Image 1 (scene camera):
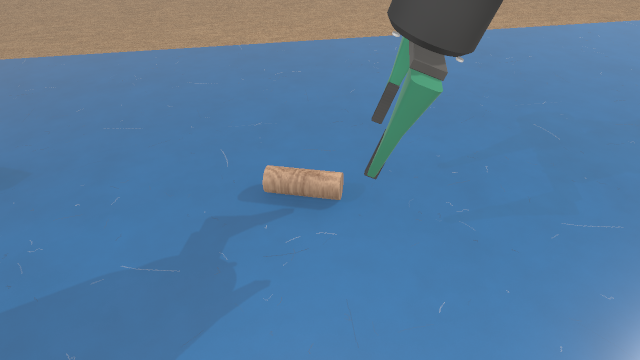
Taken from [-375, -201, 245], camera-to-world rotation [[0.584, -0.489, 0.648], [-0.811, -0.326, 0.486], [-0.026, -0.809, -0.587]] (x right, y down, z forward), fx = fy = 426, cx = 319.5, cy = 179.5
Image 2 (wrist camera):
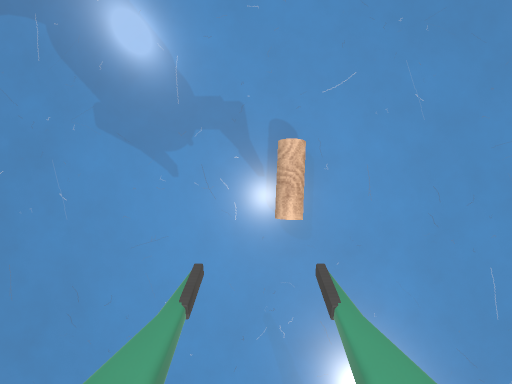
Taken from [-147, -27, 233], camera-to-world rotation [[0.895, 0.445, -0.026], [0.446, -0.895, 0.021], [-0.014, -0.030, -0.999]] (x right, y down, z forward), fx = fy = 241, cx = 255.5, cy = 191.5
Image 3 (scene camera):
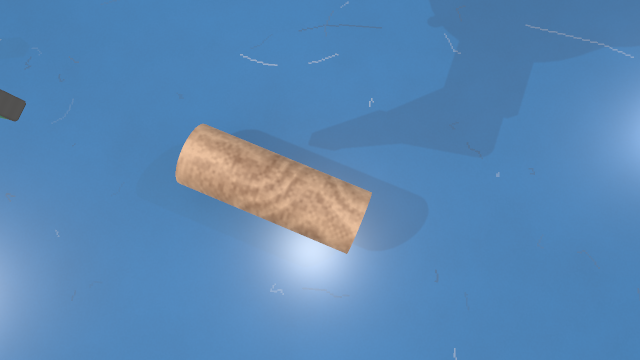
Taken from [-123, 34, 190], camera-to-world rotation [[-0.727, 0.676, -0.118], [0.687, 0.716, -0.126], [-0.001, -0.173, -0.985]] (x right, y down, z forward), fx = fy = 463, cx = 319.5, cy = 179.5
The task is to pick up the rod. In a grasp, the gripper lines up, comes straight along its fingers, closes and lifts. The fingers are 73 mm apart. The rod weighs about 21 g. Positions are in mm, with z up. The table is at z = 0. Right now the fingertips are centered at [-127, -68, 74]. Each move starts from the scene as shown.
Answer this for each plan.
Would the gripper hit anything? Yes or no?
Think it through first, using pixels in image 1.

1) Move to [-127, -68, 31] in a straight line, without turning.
Path of the gripper's tip: [373, 145] to [371, 189]
Height above the table: 74 mm to 31 mm
Nothing is in the way.
Answer: No

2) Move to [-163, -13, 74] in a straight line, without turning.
Path of the gripper's tip: [373, 145] to [287, 145]
Height above the table: 74 mm to 74 mm
Nothing is in the way.
Answer: No
